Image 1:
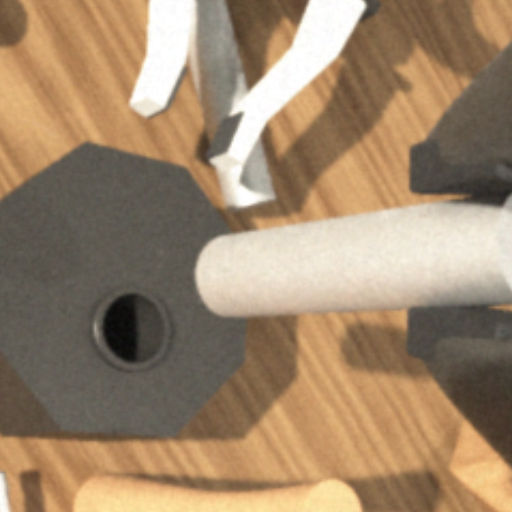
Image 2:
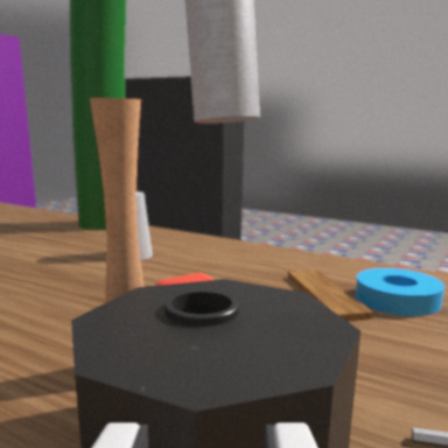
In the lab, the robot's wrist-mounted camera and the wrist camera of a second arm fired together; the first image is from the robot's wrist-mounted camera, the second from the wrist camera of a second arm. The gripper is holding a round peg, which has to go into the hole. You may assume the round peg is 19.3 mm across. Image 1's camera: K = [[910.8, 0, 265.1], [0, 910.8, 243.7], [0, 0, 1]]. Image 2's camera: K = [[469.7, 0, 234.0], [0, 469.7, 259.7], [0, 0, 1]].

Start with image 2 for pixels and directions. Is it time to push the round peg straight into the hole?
No. Tilt the round peg's tail end 5 deg to the right and 5 deg toward the viewer, pivoting on its leading end. Move the round peg 7.6 mm to the left and 1.8 mm away from the viewer. Then push it straight in.
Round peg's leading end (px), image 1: [229, 276]
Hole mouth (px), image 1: [134, 328]
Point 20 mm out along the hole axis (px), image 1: [169, 318]
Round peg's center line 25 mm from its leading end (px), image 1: [299, 269]
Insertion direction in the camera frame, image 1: [-0.59, 0.20, 0.78]
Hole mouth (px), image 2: [201, 302]
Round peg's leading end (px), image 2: [227, 119]
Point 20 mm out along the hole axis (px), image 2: [201, 244]
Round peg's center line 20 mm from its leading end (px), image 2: [222, 47]
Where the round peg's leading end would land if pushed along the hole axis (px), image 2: [224, 304]
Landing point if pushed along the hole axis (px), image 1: [114, 311]
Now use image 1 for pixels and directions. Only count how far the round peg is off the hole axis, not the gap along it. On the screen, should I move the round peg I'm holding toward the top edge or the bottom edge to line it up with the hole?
bottom
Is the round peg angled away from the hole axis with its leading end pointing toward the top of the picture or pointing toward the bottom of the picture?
Up
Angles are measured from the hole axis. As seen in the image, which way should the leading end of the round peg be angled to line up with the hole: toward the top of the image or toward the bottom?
bottom
